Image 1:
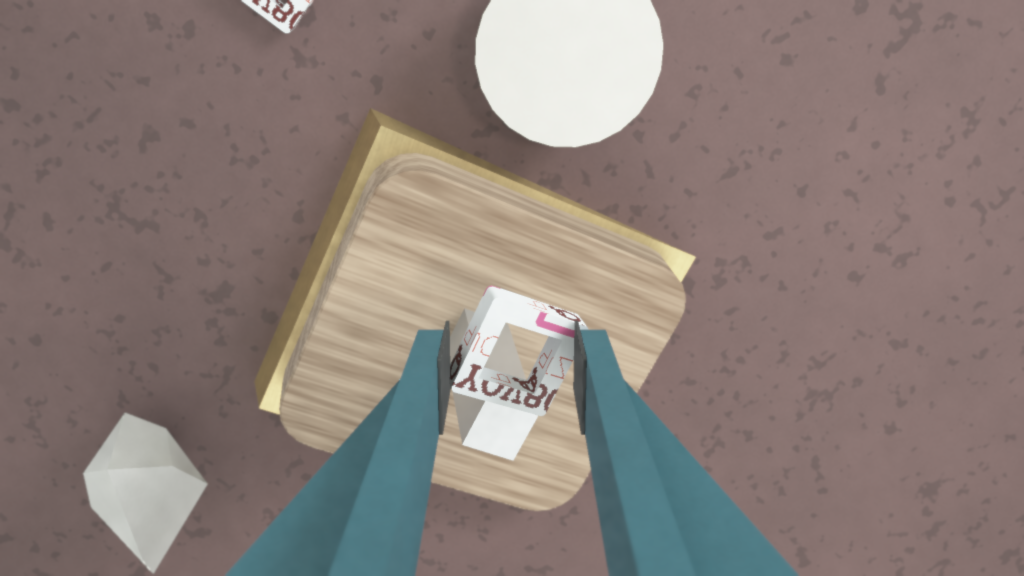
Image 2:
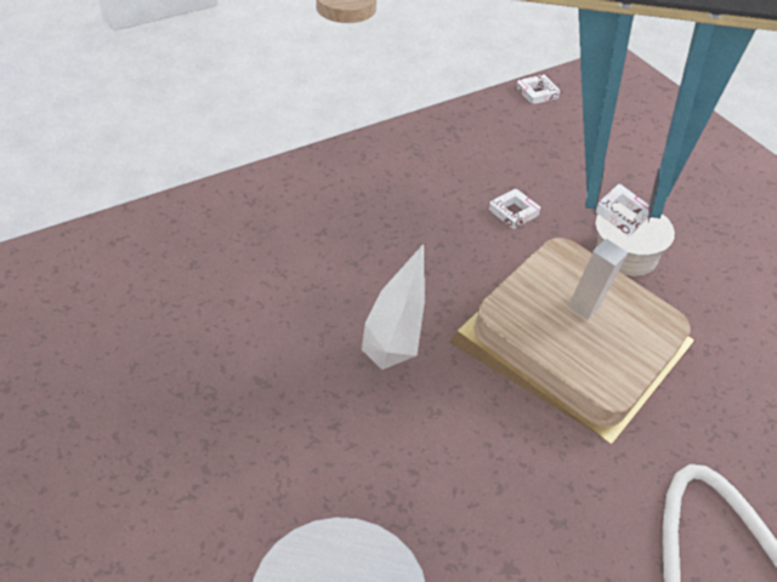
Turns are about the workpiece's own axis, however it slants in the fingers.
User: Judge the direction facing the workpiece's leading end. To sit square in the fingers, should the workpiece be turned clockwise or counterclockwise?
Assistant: Clockwise
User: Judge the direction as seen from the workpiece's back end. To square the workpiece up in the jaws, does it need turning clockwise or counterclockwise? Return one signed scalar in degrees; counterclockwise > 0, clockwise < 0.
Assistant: +26
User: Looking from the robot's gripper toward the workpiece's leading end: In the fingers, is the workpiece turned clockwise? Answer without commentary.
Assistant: Yes
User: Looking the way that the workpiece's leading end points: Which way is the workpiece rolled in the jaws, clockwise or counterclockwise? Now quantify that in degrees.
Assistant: Clockwise, 26°
